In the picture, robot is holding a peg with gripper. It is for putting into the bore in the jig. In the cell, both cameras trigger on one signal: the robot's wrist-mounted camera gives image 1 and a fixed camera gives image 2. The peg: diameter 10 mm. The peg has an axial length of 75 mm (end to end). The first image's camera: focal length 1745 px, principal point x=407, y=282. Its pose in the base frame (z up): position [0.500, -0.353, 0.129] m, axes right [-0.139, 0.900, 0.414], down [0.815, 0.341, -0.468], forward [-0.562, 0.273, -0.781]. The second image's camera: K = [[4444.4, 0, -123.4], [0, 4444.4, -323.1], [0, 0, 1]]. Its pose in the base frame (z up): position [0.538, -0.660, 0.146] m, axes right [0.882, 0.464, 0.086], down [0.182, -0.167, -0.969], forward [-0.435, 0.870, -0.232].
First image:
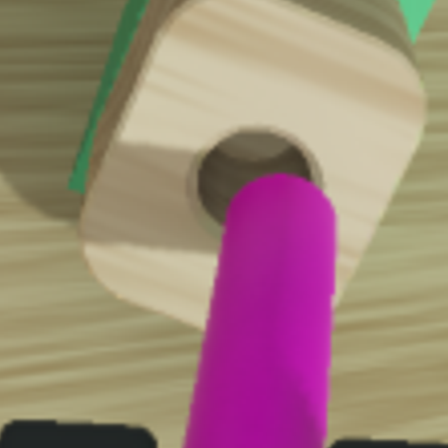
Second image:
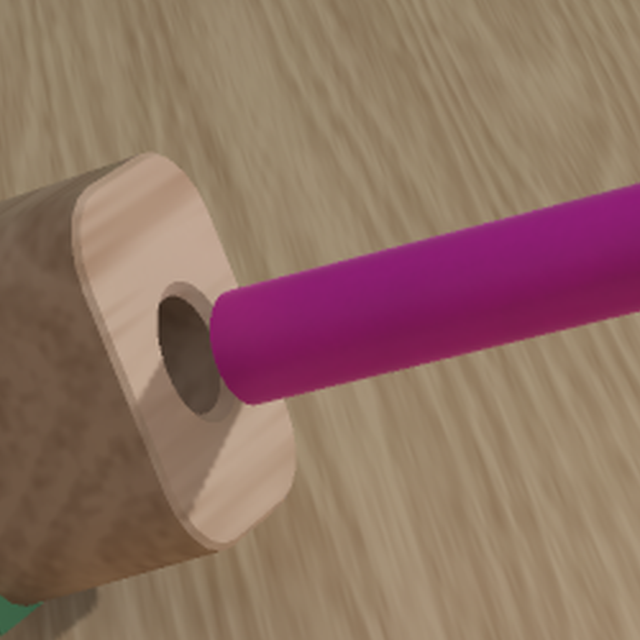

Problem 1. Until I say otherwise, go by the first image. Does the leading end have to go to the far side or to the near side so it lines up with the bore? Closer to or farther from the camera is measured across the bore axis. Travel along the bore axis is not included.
Near side
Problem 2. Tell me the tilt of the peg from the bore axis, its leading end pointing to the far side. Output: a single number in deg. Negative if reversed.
0.2
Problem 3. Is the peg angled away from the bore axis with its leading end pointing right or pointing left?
Right
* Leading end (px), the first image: x=281, y=225
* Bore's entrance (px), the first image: x=255, y=188
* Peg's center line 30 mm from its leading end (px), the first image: x=260, y=400
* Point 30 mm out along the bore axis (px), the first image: x=260, y=354
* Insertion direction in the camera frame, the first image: [-0.09, -0.46, 0.88]
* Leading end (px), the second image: x=243, y=347
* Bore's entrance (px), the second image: x=197, y=351
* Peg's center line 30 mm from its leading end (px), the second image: x=543, y=271
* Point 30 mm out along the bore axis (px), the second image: x=502, y=256
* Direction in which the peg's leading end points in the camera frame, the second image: [-0.78, 0.29, 0.56]
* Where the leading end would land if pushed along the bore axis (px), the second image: x=217, y=355
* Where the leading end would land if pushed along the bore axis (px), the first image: x=280, y=212
